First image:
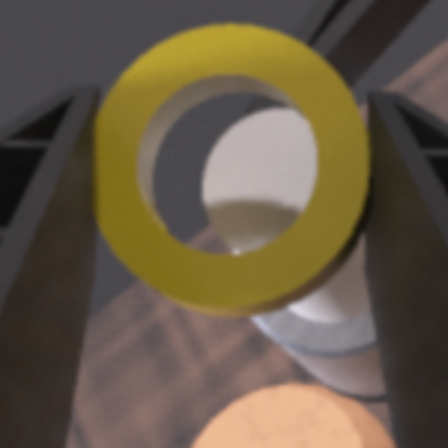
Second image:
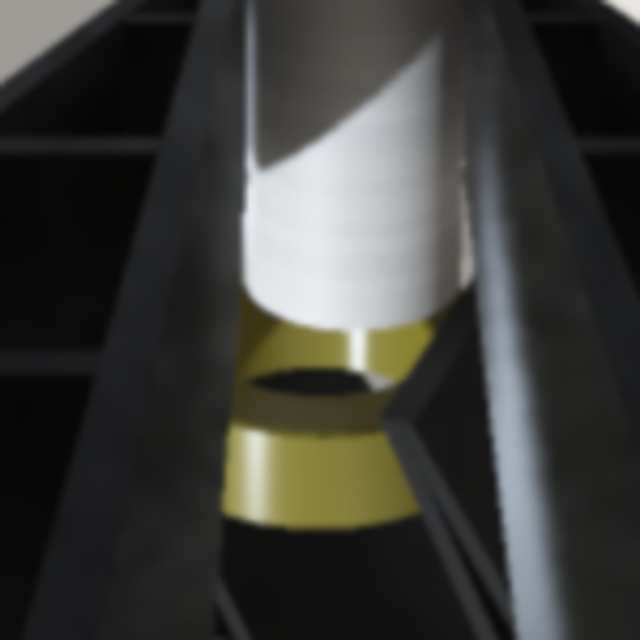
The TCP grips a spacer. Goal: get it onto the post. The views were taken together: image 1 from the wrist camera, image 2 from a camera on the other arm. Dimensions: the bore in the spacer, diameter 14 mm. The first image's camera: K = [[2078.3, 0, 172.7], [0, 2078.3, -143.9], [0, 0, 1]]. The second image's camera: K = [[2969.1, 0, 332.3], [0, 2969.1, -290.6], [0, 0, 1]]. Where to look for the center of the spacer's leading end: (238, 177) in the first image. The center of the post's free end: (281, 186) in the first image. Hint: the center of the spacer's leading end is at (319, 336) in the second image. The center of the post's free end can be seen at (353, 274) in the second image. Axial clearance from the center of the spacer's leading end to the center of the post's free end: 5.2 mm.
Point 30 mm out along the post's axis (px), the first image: (224, 106)
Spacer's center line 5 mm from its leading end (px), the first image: (228, 165)
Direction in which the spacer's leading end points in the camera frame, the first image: [0.18, 0.33, 0.93]
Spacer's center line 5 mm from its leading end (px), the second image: (319, 408)
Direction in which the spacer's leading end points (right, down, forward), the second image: [0.01, -0.95, -0.31]
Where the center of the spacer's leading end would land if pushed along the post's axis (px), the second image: (320, 258)
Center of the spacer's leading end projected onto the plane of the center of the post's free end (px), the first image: (247, 189)

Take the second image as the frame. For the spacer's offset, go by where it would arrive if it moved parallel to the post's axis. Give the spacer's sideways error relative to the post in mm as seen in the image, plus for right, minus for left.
-2 mm

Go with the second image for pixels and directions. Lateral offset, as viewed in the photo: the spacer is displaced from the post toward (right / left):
Left

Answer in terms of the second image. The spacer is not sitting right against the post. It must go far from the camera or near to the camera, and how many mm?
Near to the camera, by 2 mm.

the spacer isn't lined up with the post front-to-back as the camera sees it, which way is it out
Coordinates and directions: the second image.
back, away from the camera

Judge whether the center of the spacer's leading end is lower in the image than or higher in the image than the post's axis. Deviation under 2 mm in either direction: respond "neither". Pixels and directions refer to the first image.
neither

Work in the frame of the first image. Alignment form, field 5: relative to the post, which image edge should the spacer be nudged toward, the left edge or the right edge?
Right edge

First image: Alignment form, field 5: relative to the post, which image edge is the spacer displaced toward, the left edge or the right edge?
Left edge
